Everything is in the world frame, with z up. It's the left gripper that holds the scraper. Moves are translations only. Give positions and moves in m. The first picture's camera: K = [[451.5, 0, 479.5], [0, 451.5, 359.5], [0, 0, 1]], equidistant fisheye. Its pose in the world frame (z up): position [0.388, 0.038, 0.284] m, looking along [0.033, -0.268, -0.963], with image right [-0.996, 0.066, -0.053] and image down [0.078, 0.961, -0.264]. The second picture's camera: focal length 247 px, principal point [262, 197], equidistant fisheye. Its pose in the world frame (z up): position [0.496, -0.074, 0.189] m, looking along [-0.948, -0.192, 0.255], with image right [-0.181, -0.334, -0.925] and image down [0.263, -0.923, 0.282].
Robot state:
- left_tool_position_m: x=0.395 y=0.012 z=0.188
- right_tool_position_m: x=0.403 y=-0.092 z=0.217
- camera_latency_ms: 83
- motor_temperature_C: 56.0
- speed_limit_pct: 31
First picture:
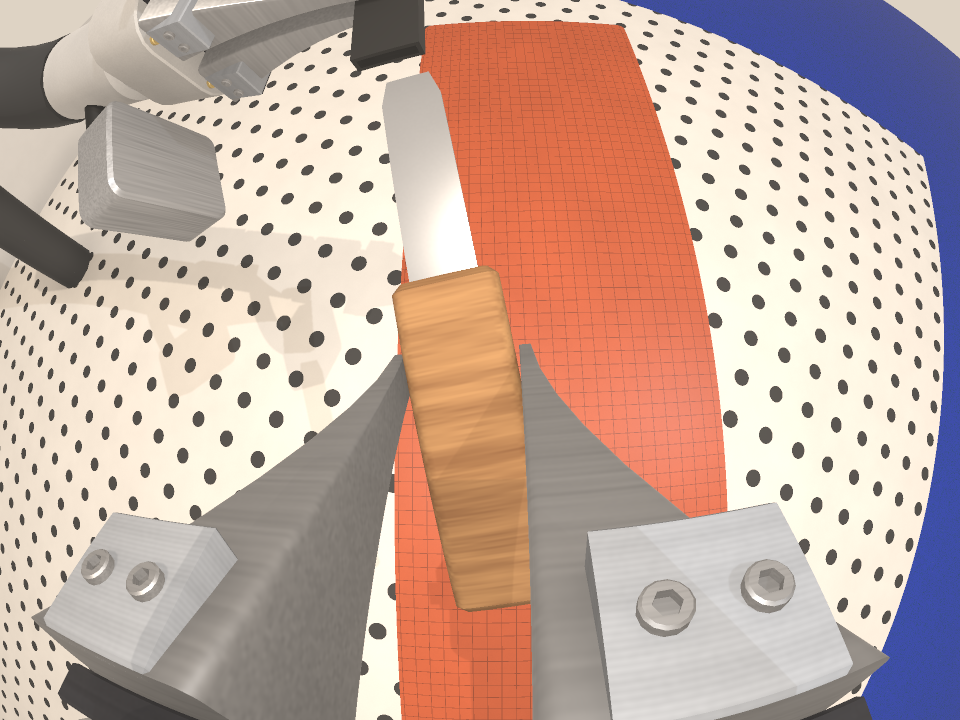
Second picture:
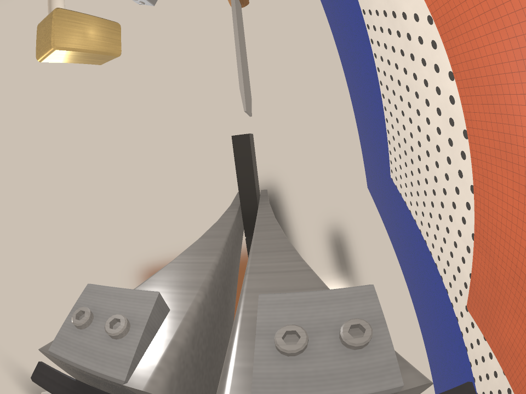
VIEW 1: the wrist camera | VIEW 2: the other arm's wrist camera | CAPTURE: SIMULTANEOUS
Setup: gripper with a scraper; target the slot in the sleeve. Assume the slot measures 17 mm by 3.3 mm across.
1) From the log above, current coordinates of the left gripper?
x=0.395 y=0.012 z=0.188

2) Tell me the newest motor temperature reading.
56.0 C

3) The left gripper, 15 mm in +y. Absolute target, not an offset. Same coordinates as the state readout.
x=0.395 y=0.027 z=0.188
